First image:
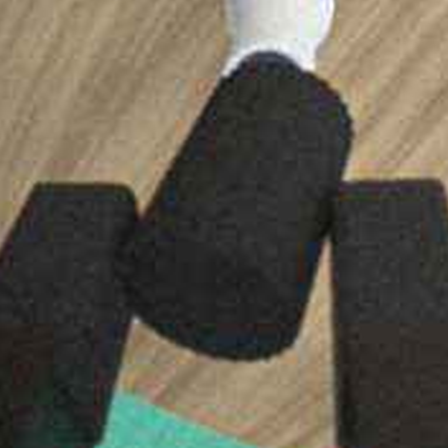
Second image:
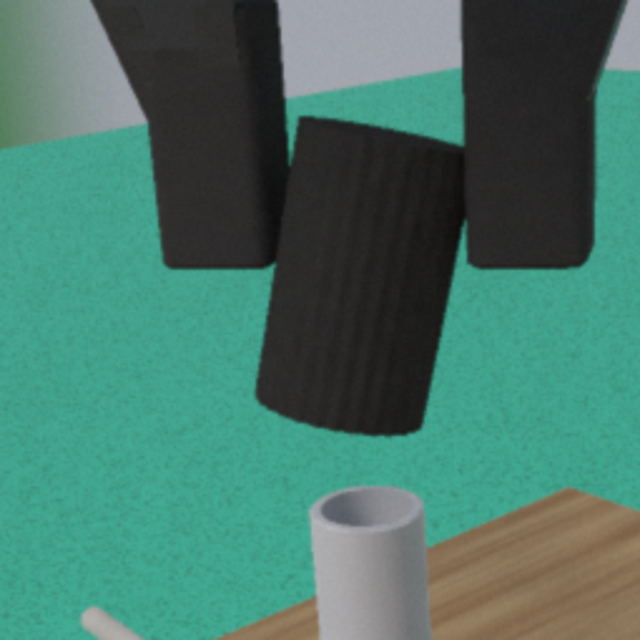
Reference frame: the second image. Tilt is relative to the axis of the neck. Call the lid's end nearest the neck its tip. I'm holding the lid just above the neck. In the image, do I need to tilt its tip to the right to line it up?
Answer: Yes
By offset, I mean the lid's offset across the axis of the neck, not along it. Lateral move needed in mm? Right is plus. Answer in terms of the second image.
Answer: 1.9 mm
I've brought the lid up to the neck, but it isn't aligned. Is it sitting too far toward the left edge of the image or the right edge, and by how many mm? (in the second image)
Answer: The left edge, 1.9 mm
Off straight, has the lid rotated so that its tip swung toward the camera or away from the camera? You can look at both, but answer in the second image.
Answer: Toward the camera
